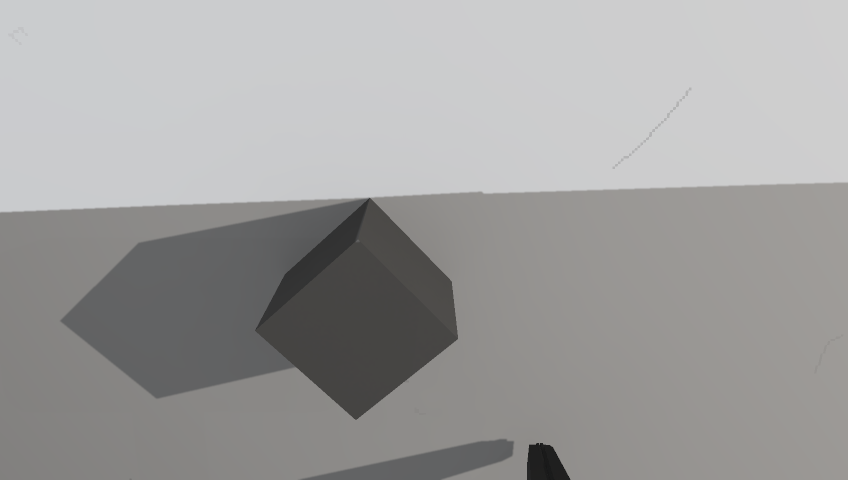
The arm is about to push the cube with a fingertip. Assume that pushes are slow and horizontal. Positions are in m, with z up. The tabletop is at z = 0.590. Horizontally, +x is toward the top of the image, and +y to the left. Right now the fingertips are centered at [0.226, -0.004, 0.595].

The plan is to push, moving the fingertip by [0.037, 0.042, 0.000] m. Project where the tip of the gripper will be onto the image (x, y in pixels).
[360, 312]

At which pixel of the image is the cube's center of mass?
[363, 303]

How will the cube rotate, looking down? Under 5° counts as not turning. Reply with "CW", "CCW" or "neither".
CW

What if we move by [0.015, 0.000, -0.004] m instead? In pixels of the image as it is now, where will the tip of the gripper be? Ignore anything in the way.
[539, 389]
